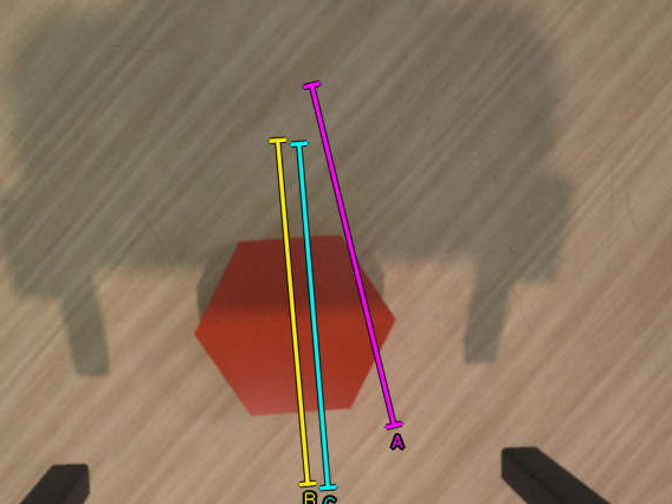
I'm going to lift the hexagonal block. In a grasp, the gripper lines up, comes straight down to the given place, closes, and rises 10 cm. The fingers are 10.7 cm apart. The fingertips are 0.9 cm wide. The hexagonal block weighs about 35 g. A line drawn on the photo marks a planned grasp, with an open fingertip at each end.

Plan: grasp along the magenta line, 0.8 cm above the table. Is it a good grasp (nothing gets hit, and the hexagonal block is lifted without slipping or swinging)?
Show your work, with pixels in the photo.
Open fingertips: [311, 85] and [393, 425]
Way in: clear.
The fingers overlap it by 1.0 cm from their tips.
They meet a corner or a slope.
That's too steep for friction to hold.
Answer: No.
